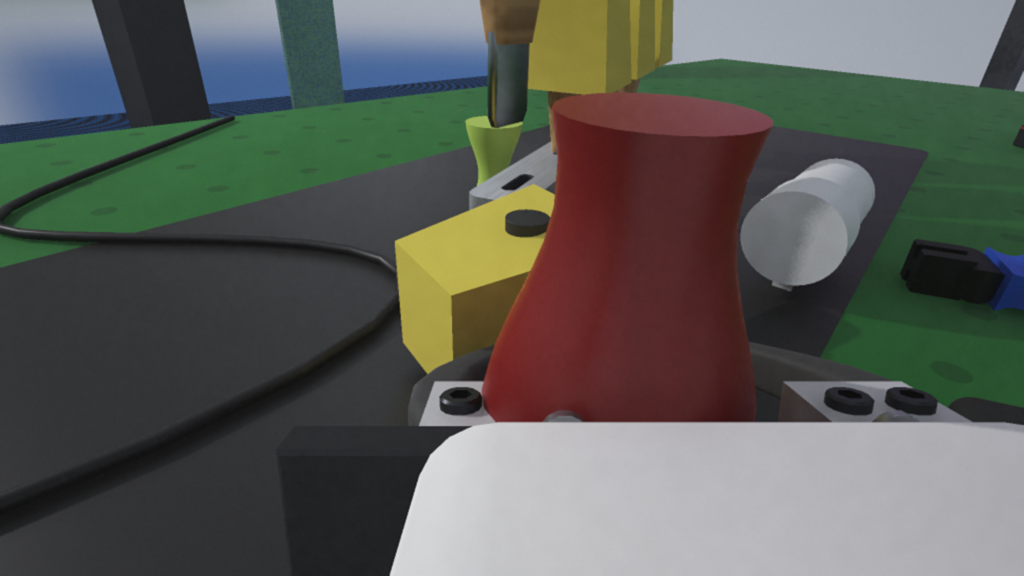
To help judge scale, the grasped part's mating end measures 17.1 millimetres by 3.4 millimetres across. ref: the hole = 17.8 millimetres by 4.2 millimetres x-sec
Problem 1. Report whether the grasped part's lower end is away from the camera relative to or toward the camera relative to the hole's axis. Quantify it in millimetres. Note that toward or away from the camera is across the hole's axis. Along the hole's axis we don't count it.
Toward, 5 mm
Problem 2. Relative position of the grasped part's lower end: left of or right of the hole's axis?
Left
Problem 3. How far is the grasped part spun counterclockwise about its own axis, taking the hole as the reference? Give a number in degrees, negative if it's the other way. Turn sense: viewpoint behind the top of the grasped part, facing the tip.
-13
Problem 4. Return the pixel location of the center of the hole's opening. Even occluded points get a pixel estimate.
(518, 182)
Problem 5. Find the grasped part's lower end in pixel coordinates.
(507, 123)
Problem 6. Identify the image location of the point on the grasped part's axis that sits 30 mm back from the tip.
(510, 10)
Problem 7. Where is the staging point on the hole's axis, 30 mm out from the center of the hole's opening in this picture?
(521, 83)
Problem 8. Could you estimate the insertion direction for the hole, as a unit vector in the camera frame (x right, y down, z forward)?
[-0.03, 0.87, 0.49]
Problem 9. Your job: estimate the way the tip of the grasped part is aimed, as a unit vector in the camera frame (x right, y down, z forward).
[-0.03, 0.87, 0.49]
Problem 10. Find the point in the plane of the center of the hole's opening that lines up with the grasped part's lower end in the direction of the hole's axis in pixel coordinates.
(505, 186)
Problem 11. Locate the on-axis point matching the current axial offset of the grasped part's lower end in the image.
(520, 121)
